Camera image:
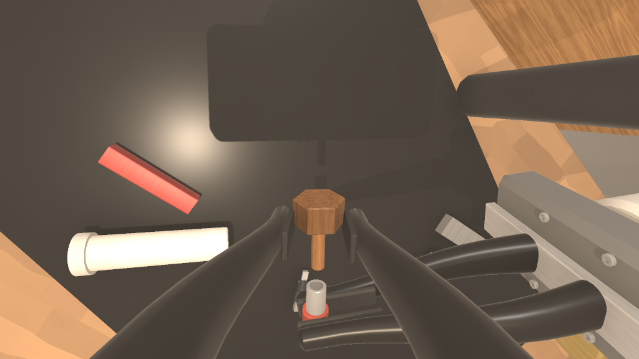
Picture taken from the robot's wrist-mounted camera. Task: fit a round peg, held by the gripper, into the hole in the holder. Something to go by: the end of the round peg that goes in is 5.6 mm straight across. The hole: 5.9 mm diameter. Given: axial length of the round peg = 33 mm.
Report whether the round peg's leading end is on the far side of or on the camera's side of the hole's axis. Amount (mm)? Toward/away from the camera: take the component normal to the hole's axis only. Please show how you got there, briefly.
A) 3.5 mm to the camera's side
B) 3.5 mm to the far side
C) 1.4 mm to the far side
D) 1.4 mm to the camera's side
Leading end at x=317, y=266, hole at x=316, y=285
Gap along the axis ≈ 7.0 mm
Pushed straight in, it lands at x=317, y=280
Its miss has a component of 5.4 px away from the camera
Scale that way ≈ 1.55 px/mm
Offset = 5.4 / 1.55 = 3.5 mm
Answer: B

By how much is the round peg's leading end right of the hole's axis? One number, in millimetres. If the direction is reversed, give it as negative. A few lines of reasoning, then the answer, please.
Leading end at x=317, y=266, hole at x=316, y=285
Gap along the axis ≈ 7.0 mm
Pushed straight in, it lands at x=317, y=280
Its miss has a component of 0.6 px right
Scale that way ≈ 2.32 px/mm
Offset = 0.6 / 2.32 = 0.3 mm
Answer: +0.3

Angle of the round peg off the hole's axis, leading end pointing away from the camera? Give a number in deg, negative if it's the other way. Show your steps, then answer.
Leading end at x=317, y=266
30 mm back along its center line: x=319, y=203
If it were straight, that would be at x=320, y=203
The difference has a component of 0.3 px towards the camera
At about 1.12 px/mm, that's 0.3 / 1.12 = 0.3 mm
Its rear end leans asin(0.3 / 30) = 1° that way, so its leading end points away from the camera
Answer: +1

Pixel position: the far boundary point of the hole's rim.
x=316, y=280

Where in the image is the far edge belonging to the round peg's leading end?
x=318, y=262

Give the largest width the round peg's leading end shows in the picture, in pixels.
13

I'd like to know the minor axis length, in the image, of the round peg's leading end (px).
8

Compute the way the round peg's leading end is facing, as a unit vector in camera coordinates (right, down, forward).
[-0.02, 0.93, 0.38]

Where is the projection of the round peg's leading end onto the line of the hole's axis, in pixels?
x=317, y=271
